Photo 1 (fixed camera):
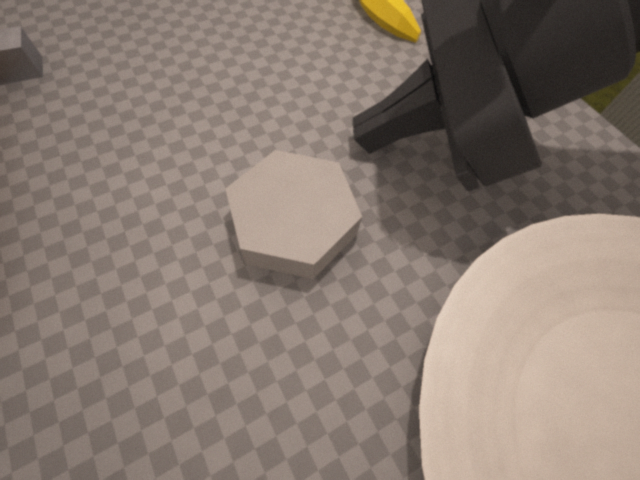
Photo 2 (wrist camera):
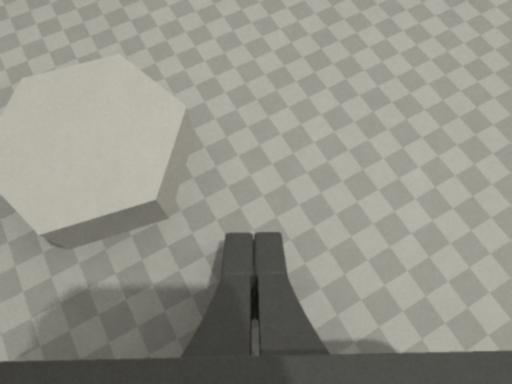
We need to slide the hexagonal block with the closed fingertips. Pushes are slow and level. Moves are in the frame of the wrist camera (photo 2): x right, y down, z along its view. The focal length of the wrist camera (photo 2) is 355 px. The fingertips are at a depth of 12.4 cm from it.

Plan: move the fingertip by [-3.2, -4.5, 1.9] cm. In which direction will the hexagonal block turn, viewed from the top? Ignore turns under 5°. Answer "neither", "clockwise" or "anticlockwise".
anticlockwise

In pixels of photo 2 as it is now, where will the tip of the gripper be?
[175, 133]

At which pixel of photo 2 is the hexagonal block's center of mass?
[95, 148]
